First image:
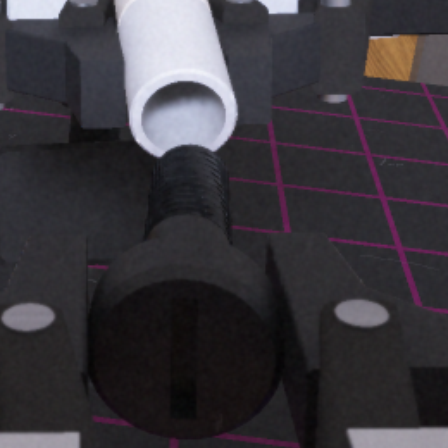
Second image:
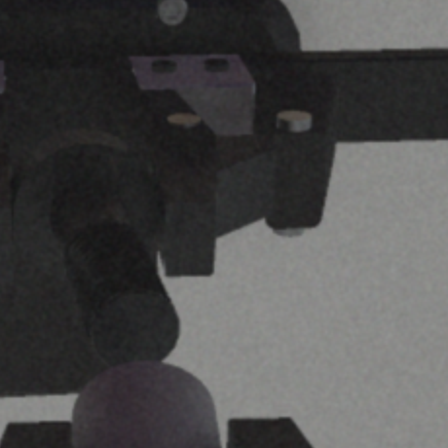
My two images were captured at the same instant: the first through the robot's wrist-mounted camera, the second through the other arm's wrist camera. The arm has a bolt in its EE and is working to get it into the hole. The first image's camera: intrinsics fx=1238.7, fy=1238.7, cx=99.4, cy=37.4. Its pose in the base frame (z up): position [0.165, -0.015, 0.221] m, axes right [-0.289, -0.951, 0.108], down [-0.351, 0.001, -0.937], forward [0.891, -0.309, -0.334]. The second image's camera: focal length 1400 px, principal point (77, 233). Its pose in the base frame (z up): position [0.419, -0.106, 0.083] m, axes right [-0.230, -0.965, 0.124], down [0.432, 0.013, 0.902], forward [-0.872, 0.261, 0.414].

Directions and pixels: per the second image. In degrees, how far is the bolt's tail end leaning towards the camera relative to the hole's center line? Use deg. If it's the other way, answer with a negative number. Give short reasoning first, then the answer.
Tip at (135, 332)
30 mm back along its center line: (92, 226)
If it were straight, that would be at (122, 188)
The difference has a component of 31.9 px further from the camera
At about 6.91 px/mm, that's 31.9 / 6.91 = 4.6 mm
Its tail end leans asin(4.6 / 30) = 9° that way, so its tip points nearer to the camera
Answer: -9
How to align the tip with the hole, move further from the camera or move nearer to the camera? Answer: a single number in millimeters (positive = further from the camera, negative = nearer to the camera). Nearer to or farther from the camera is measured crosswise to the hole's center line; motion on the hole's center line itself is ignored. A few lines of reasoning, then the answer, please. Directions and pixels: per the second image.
Tip at (135, 332), hole at (143, 415)
Gap along the axis ≈ 10.5 mm
Pushed straight in, it lands at (141, 395)
Its miss has a component of 20.0 px nearer to the camera
Scale that way ≈ 7.86 px/mm
Offset = 20.0 / 7.86 = 2.5 mm
Answer: 2.5
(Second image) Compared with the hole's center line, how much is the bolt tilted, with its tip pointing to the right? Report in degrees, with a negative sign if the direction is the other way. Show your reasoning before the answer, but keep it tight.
Tip at (135, 332)
30 mm back along its center line: (92, 226)
If it were straight, that would be at (122, 188)
The difference has a component of 33.8 px to the left
At about 8.07 px/mm, that's 33.8 / 8.07 = 4.2 mm
Its tail end leans asin(4.2 / 30) = 8° that way, so its tip points to the right
Answer: 8
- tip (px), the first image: (190, 178)
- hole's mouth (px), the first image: (183, 117)
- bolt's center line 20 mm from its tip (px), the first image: (187, 254)
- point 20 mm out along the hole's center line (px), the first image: (201, 205)
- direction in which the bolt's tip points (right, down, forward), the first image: [0.08, -0.31, 0.95]
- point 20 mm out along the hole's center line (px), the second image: (132, 301)
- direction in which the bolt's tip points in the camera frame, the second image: [0.14, 0.38, -0.91]
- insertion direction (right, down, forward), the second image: [0.02, 0.53, -0.85]
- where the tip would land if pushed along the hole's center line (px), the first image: (181, 134)
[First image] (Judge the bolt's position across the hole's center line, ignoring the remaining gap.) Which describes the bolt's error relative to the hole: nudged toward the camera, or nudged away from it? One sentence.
It's nudged away from the camera.
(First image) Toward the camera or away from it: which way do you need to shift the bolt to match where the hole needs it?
Toward
